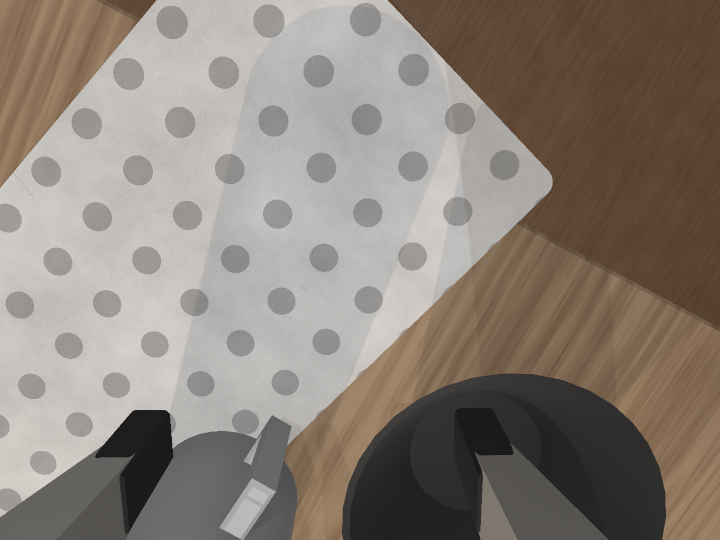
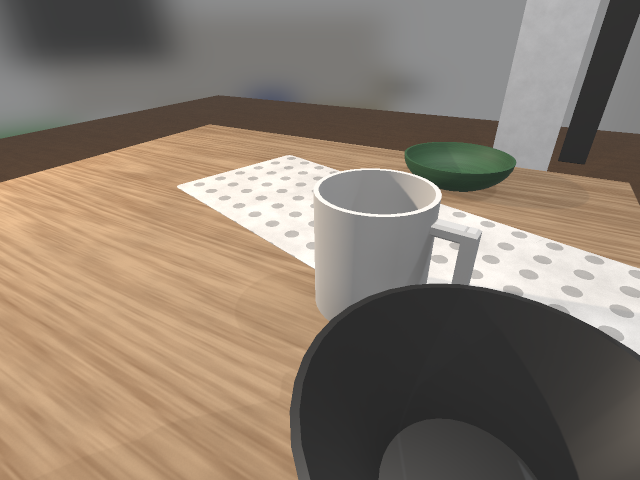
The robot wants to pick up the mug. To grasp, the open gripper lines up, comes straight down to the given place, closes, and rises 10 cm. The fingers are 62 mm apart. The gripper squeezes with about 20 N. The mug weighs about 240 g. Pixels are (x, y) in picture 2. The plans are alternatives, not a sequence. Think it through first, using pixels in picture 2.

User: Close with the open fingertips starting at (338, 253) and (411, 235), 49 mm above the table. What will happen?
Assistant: Way in: a finger hits the mug at (431, 183).
Answer: A finger hits the mug on the way in.

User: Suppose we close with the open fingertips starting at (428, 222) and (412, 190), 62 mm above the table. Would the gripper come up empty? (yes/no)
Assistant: Way in: a finger hits the mug at (437, 186).
Answer: yes

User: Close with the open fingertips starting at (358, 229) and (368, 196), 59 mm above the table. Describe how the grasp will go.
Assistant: Way in: clear.
The fingers overlap it by 33 mm from their tips.
Width at the pads: 6 mm
Once gripped, the pads press on it head-on.
Weight: about 240 g
Center of mass: (378, 258), 44 mm horizontally from the middle of where it's gripped
The pads can hold that.
Answer: It's held firmly, and lifts cleanly.

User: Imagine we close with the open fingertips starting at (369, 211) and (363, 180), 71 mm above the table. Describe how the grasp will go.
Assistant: Way in: clear.
The fingers overlap it by 21 mm from their tips.
Width at the pads: 4 mm
Once gripped, the pads press on it head-on.
Weight: about 240 g
Center of mass: (378, 258), 44 mm horizontally from the middle of where it's gripped
The pads can hold that.
Answer: It's held firmly, and lifts cleanly.

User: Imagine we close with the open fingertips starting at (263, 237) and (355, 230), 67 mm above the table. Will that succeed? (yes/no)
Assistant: Way in: clear.
The fingers overlap it by 25 mm from their tips.
Width at the pads: 4 mm
Once gripped, the pads press on it head-on.
Weight: about 240 g
Center of mass: (378, 258), 44 mm horizontally from the middle of where it's gripped
The pads can hold that.
Answer: yes

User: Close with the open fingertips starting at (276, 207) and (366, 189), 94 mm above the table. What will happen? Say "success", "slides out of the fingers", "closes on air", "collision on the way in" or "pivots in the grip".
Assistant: Way in: clear.
Between the pads: nothing. They close 2 mm short of it.
Answer: closes on air
